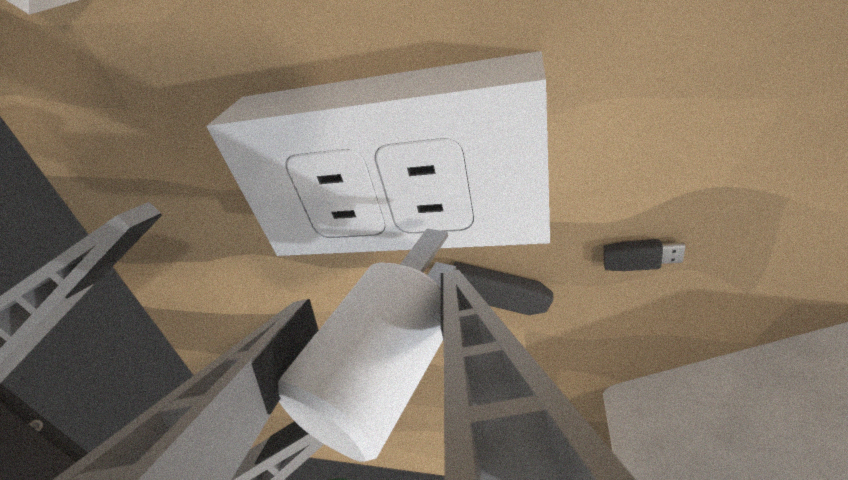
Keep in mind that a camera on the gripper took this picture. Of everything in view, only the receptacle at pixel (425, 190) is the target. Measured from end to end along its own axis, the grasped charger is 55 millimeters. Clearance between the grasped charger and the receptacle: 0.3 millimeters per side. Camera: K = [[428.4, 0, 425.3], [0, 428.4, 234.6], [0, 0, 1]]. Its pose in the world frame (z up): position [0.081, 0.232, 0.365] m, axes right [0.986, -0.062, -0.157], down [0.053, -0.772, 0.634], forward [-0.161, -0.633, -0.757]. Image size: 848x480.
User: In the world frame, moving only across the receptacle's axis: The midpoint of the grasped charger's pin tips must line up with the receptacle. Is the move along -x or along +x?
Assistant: -x
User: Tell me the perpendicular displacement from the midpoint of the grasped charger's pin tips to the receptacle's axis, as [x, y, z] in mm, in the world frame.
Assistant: [-5.8, 11.8, 0.0]
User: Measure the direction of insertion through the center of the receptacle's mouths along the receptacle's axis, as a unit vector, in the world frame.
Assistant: [0.00, 0.00, -1.00]
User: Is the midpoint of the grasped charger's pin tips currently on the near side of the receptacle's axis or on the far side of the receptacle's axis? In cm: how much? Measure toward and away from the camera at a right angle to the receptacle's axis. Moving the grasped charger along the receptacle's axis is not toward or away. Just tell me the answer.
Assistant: 1.02 cm to the far side
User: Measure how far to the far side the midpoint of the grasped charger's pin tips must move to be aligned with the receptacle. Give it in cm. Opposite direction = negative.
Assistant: -1.02
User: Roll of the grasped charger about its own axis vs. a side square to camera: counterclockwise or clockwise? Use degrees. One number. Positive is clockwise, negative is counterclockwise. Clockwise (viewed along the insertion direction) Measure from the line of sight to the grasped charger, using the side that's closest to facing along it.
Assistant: -35
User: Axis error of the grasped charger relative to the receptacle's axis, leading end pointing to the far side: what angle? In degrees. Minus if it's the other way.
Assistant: -9
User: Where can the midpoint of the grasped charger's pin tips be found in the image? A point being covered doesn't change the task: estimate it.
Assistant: (442, 248)
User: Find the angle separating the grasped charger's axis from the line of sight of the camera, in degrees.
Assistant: 52
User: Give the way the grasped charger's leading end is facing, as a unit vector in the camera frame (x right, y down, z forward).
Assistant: [0.47, -0.63, 0.62]
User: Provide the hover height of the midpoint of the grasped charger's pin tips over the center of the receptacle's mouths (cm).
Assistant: 1.10
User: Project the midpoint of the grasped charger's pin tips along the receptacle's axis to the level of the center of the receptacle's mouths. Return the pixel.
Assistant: (447, 224)
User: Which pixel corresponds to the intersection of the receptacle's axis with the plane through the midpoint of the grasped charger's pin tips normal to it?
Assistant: (419, 213)
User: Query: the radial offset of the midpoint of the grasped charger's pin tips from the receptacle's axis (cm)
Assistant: 1.31
